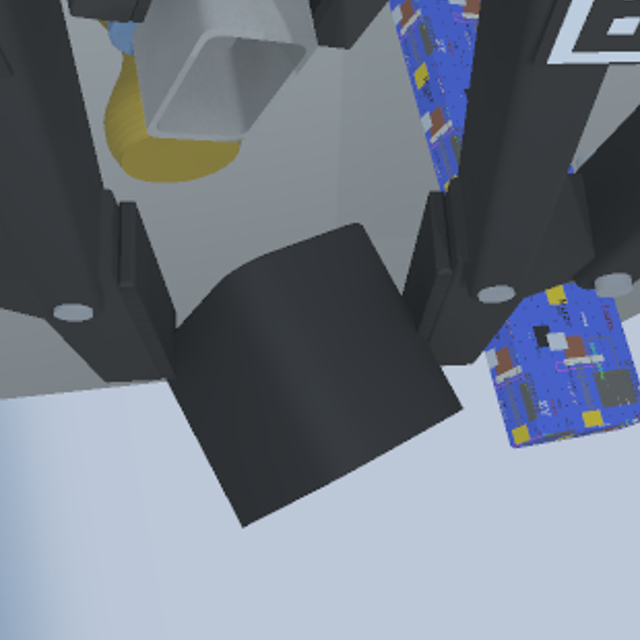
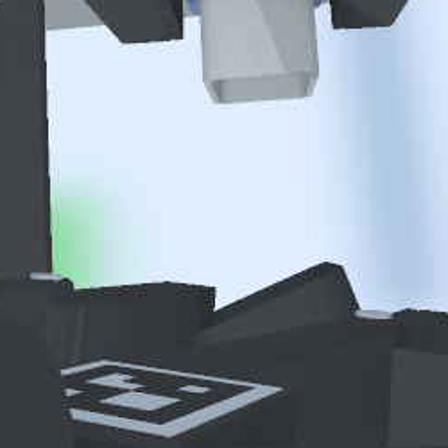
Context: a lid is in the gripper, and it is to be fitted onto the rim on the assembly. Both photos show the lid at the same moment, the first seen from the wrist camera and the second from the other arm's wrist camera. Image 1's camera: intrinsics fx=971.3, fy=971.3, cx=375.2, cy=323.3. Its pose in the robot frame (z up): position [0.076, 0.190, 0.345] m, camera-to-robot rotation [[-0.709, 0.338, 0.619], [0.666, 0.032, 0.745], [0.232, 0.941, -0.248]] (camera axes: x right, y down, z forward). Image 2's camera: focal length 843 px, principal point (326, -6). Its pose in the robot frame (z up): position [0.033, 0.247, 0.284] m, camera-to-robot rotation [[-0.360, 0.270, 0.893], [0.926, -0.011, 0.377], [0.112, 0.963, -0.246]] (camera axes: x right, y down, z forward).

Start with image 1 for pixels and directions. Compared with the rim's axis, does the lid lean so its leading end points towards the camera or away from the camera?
Towards
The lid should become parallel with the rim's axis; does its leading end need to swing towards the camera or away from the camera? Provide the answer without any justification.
Away
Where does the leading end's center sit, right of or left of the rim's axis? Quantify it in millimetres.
2 mm left
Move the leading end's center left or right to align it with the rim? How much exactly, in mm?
2 mm right
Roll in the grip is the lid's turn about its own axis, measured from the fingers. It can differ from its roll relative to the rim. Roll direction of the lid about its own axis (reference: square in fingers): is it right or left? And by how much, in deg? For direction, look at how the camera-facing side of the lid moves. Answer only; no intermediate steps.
28 deg right
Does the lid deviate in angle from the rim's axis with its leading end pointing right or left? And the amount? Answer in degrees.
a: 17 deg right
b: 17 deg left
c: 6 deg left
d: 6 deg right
b
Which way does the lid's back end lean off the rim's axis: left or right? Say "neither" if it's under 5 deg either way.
Right
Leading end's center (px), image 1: (253, 293)
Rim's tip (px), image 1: (228, 90)
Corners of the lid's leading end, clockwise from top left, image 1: (232, 264), (375, 214), (268, 313), (144, 363)
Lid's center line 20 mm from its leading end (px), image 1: (311, 402)
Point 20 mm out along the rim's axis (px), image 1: (248, 197)
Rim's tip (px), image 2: (262, 89)
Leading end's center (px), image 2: (266, 293)
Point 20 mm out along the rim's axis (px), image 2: (269, 199)
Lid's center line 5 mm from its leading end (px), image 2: (277, 320)
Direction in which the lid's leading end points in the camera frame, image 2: [-0.39, -0.89, 0.23]
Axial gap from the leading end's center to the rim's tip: 36 mm
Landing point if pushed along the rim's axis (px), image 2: (254, 90)
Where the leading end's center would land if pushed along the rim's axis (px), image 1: (216, 94)
